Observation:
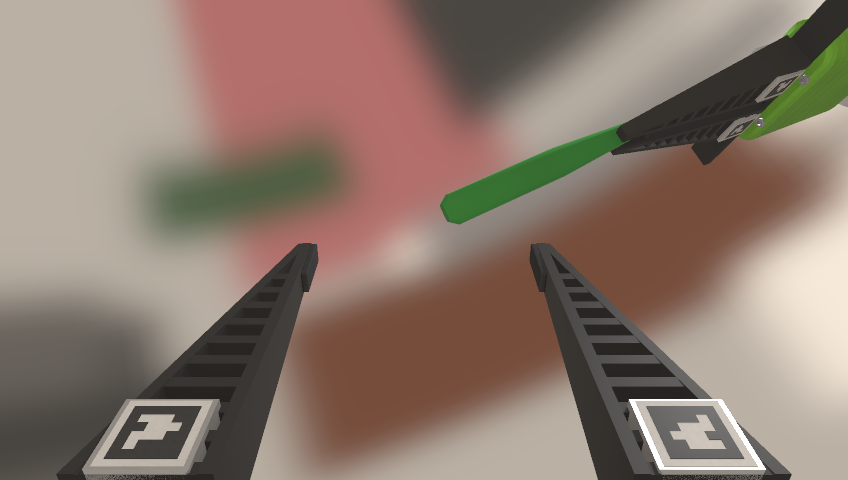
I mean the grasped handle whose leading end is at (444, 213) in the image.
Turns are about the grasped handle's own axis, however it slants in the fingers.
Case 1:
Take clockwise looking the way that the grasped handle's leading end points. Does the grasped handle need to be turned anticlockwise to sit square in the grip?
no
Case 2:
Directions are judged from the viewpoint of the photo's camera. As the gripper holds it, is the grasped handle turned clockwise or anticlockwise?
clockwise
